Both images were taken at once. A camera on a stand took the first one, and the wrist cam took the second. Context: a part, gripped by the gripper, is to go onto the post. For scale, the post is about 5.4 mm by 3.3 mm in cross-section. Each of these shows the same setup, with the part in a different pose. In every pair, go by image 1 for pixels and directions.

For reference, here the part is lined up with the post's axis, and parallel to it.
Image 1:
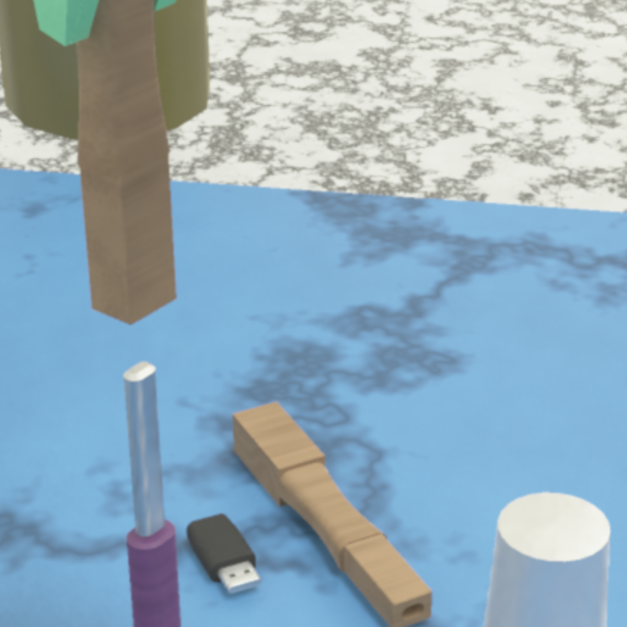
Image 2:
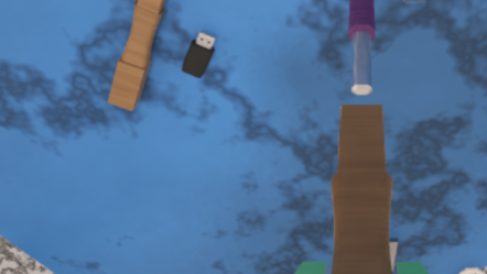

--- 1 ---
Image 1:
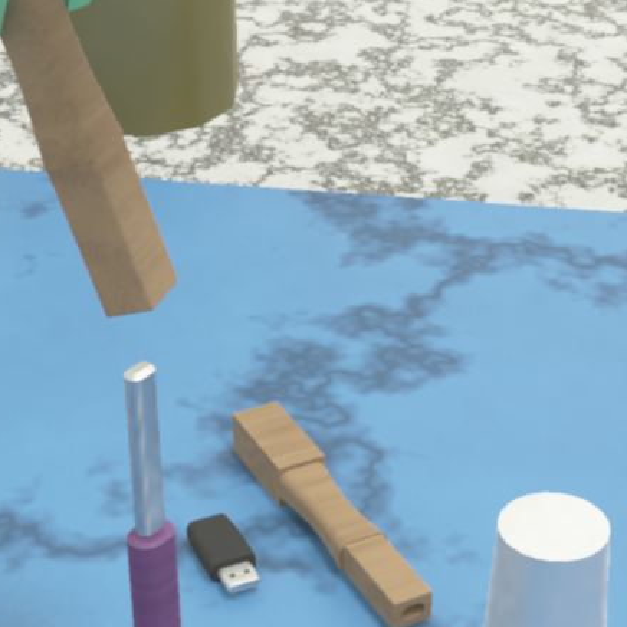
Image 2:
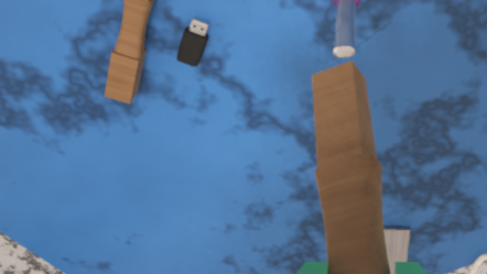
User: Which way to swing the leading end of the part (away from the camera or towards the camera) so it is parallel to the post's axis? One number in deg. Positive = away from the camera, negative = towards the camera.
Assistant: 10
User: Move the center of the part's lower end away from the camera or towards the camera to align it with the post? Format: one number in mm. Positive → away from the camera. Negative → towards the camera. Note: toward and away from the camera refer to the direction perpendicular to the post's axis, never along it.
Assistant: 0.3
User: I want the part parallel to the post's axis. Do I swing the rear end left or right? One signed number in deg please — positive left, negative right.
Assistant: -17
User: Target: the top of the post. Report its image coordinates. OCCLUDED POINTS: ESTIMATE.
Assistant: [139, 367]
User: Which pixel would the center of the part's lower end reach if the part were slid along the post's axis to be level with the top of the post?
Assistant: [147, 368]
